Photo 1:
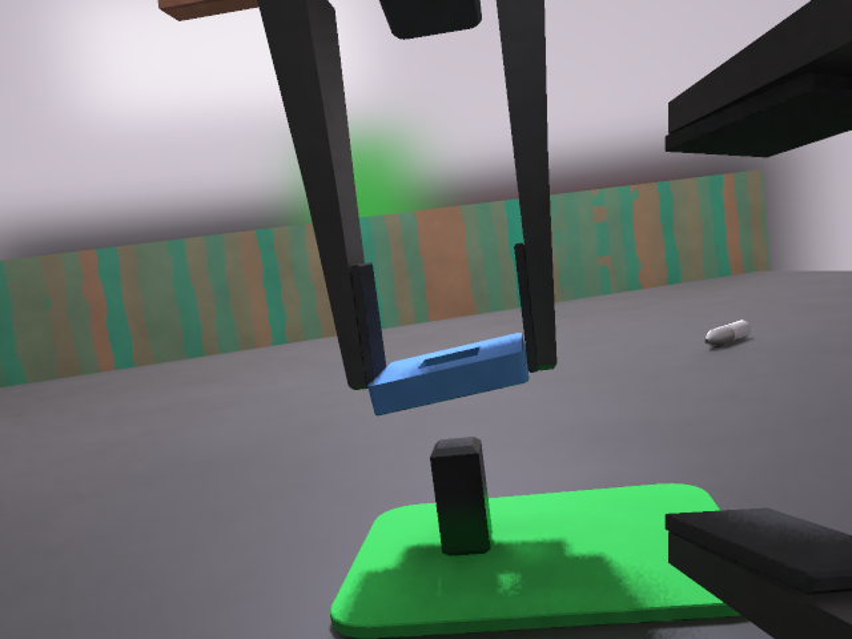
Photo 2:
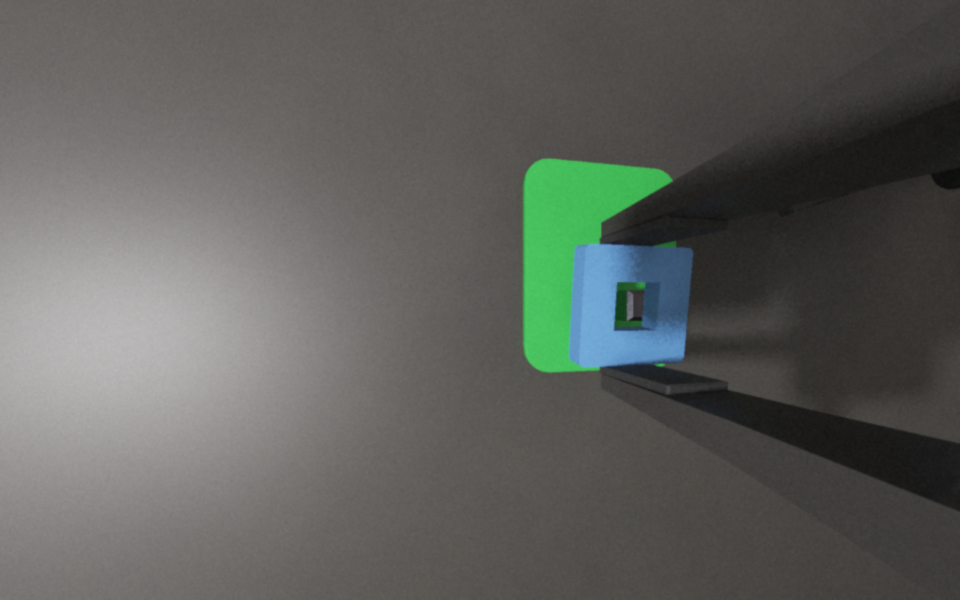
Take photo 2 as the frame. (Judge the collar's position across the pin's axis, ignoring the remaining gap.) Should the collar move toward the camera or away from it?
away
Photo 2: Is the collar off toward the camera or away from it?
toward
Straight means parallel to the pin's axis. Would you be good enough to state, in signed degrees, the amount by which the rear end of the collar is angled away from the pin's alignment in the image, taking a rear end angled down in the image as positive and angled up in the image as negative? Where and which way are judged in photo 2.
+7°
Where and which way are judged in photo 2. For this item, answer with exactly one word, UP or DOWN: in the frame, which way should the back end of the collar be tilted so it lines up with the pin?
UP
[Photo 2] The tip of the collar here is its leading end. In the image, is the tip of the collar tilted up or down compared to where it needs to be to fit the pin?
up
